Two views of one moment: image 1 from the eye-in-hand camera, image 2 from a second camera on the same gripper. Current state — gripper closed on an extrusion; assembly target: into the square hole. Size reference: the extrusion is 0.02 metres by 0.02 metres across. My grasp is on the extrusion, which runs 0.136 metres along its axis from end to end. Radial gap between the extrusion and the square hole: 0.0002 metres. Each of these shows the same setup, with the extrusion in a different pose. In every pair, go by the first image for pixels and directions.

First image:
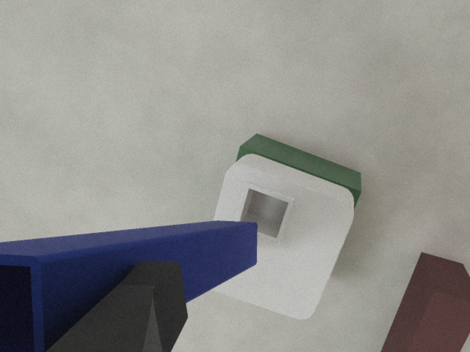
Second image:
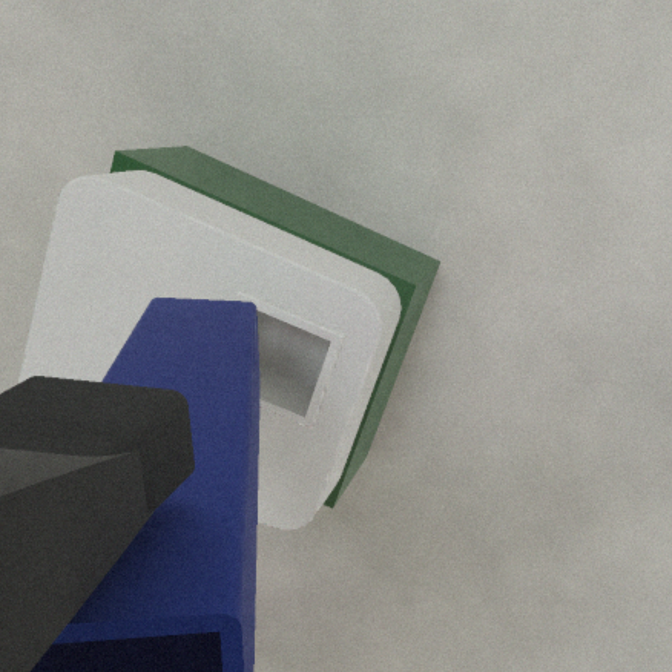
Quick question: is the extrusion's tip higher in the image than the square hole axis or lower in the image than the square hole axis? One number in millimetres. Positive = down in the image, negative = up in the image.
6.3
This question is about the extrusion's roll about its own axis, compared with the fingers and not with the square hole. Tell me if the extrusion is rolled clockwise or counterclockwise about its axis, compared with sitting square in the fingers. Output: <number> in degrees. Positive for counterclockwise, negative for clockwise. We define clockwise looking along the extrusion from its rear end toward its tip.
-1
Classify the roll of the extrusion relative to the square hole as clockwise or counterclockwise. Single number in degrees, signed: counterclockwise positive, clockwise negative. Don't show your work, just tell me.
19
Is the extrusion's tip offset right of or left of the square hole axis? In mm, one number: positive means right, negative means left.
-8.6
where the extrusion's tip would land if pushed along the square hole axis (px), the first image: [247, 225]
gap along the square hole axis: 23.2 mm

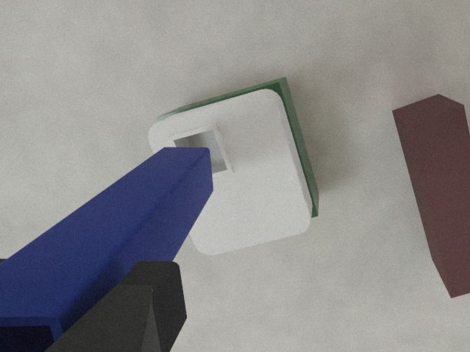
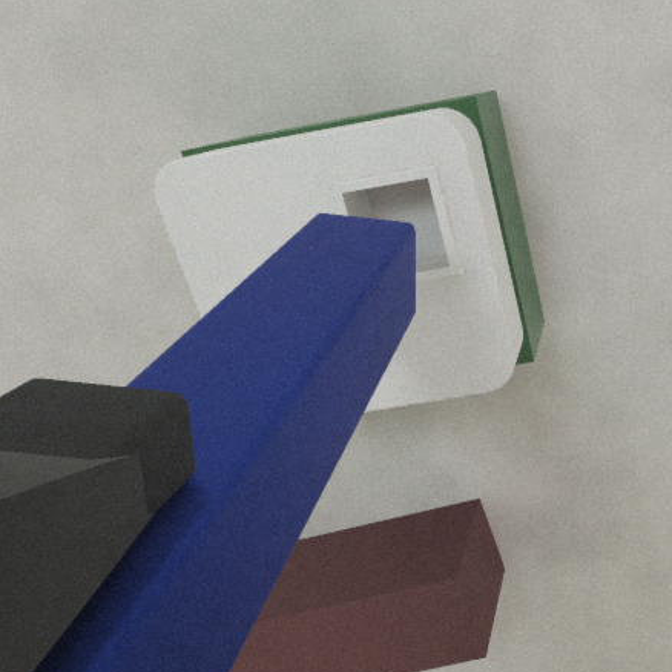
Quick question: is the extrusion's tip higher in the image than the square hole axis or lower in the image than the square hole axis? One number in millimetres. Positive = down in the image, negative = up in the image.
-0.1
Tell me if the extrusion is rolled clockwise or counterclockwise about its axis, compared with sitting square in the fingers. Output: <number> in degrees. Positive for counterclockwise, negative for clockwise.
0
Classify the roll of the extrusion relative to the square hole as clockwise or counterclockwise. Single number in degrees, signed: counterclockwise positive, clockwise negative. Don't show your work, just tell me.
-16
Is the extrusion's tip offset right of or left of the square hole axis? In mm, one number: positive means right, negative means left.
2.2
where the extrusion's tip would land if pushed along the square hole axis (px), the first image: [205, 155]
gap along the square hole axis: 29.6 mm

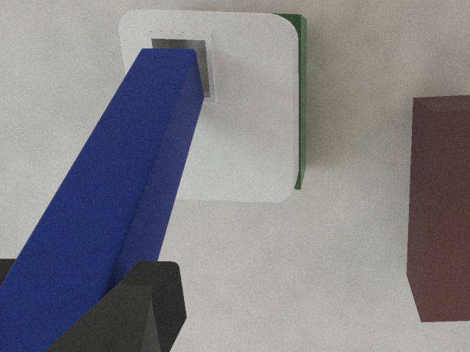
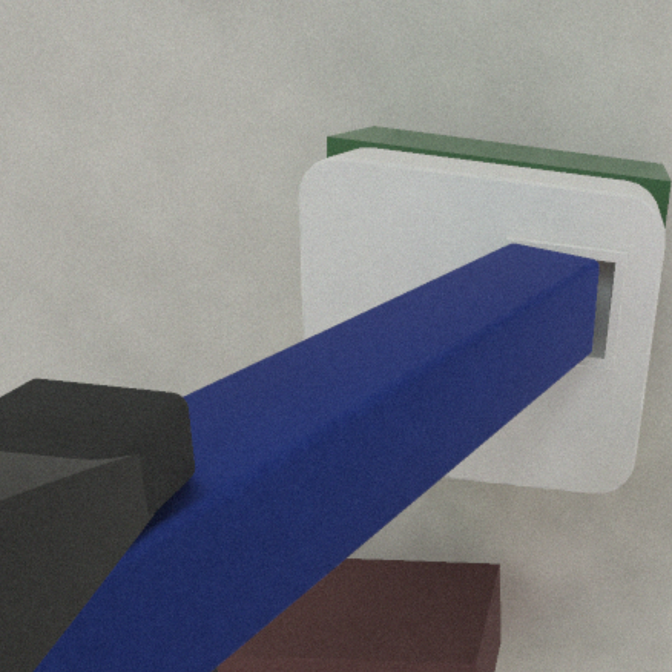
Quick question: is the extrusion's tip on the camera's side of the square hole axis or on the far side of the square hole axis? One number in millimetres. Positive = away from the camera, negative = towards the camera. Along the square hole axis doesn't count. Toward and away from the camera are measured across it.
2.4
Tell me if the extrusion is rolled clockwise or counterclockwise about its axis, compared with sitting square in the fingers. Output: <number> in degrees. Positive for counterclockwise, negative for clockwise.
0
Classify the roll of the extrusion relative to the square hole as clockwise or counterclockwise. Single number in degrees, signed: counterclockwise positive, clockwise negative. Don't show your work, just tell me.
0
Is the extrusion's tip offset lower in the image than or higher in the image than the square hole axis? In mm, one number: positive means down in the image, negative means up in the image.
1.8
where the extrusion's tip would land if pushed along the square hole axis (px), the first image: [177, 74]
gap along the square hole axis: 4.2 mm

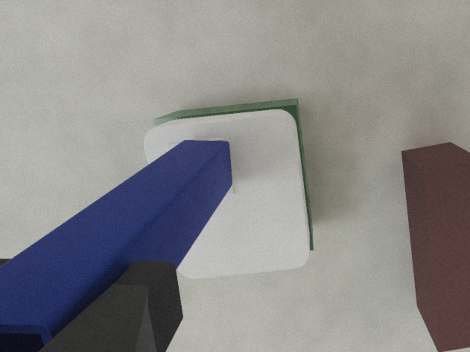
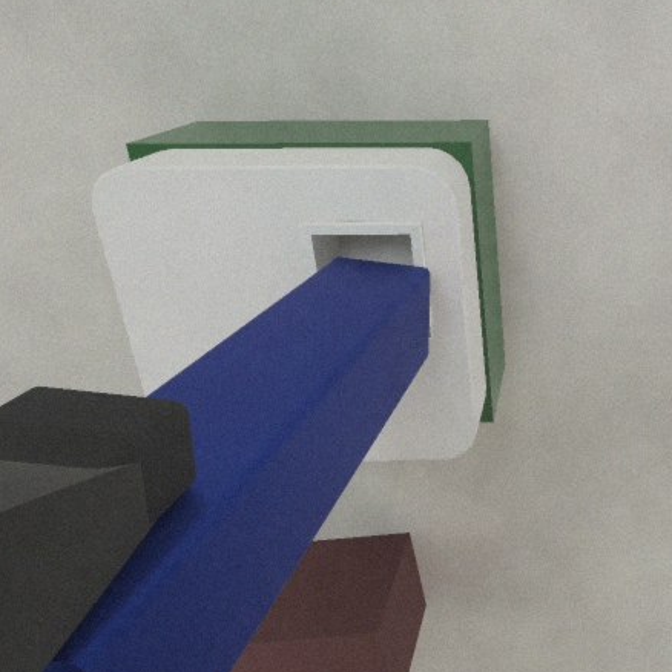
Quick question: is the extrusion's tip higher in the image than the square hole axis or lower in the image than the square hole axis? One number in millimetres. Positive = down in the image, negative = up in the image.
-3.6
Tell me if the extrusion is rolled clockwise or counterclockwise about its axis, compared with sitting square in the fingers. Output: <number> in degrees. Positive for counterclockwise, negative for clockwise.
0
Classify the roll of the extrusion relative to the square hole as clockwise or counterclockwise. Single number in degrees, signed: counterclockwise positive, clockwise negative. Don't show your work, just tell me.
-7
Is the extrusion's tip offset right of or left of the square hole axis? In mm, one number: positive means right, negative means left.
4.2
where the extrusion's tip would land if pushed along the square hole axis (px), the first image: [209, 161]
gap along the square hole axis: 4.0 mm

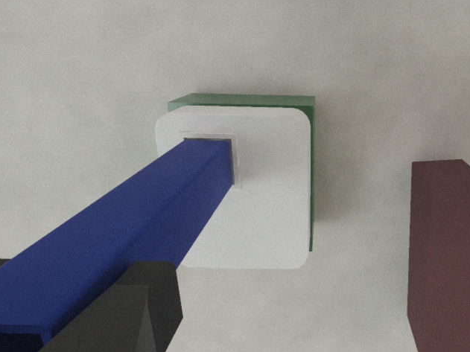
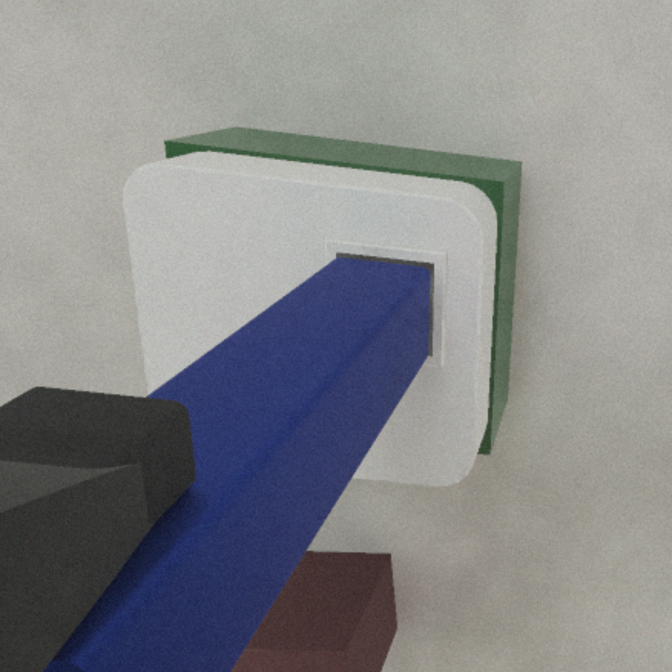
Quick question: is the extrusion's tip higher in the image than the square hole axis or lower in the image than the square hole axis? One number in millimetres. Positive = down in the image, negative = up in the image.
0.0
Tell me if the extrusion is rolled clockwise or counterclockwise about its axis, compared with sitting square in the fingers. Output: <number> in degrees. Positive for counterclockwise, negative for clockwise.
0
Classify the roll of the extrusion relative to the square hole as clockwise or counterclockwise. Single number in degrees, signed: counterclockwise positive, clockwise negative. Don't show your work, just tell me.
0
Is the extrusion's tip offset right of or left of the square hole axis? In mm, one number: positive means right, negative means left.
0.0
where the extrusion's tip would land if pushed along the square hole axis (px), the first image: [209, 161]
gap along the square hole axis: 3.3 mm

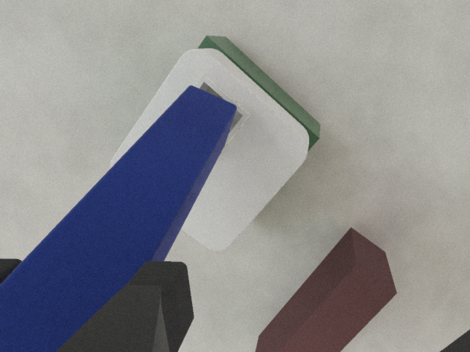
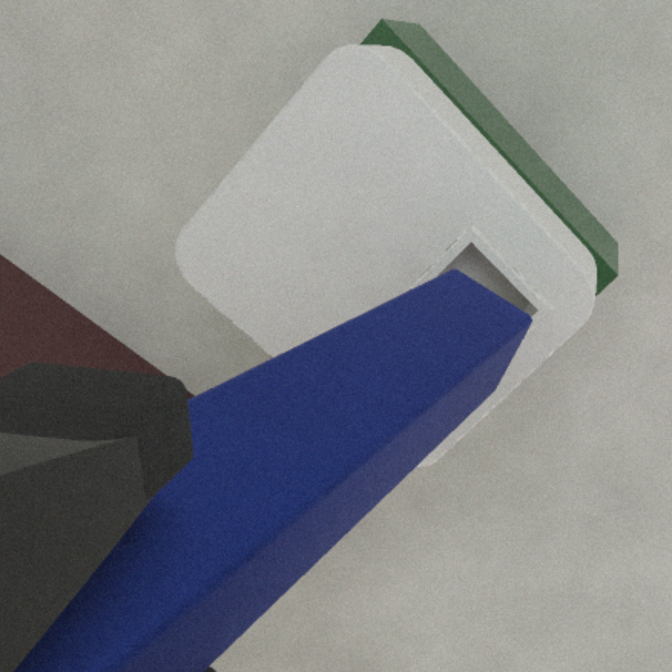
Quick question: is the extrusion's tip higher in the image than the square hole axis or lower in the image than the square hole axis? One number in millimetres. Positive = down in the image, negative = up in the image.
-1.7
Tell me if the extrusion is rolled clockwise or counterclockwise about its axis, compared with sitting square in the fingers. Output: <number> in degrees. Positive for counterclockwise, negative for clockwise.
-24
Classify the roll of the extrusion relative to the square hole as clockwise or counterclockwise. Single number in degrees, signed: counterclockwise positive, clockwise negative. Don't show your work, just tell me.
17
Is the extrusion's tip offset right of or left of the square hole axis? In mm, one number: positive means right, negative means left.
1.9
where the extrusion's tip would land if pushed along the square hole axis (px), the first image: [213, 113]
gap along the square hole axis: 12.4 mm
